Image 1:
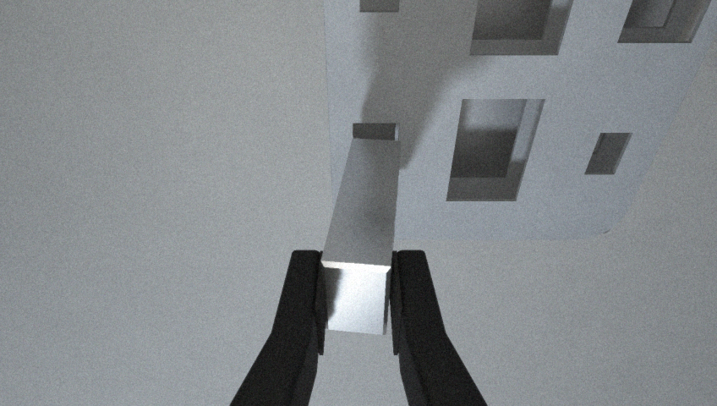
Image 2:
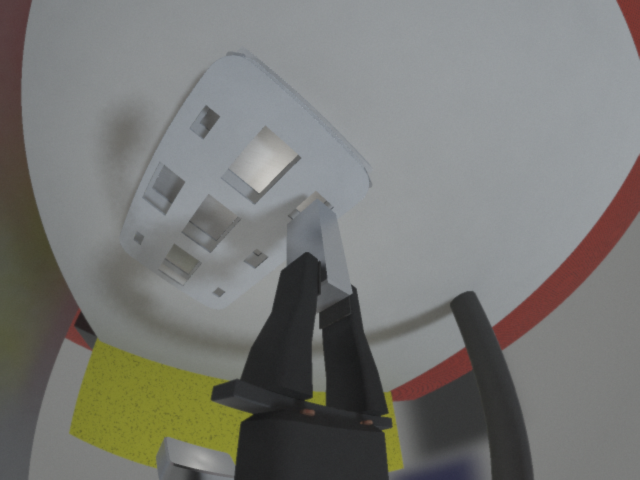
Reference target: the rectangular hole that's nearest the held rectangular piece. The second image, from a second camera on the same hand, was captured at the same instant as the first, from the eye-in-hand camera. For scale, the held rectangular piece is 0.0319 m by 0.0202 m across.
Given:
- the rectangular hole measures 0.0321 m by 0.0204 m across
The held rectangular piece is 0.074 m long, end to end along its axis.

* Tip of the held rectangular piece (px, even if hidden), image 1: (376, 170)
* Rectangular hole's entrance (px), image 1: (375, 154)
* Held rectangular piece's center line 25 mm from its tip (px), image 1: (370, 205)
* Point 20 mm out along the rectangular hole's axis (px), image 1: (376, 180)
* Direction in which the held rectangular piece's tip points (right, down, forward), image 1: [0.12, -0.61, 0.78]
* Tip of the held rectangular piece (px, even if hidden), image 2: (311, 218)
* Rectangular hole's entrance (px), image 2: (310, 211)
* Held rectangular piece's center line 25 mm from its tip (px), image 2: (313, 240)
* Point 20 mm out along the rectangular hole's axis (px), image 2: (309, 225)
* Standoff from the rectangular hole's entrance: 10.8 mm
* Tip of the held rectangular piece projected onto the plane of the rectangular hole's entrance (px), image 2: (311, 210)
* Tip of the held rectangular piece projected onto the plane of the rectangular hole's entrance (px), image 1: (375, 156)
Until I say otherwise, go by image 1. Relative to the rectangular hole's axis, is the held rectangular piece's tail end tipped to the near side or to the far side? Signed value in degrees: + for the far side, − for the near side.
-1.0
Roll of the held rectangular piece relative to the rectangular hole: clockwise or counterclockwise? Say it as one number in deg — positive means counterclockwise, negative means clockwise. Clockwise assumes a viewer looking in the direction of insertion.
0.0
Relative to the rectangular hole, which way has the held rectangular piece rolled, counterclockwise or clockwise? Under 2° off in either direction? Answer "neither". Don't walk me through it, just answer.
neither
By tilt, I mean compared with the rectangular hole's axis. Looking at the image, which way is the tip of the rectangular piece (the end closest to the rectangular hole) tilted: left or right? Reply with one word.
right
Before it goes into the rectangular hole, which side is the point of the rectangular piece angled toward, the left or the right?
It's angled toward the right.
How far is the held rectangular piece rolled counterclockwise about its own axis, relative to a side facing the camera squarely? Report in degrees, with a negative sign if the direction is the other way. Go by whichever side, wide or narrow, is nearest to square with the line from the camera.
+6.0
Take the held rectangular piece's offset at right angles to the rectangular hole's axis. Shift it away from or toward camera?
Toward
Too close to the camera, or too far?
Too far.
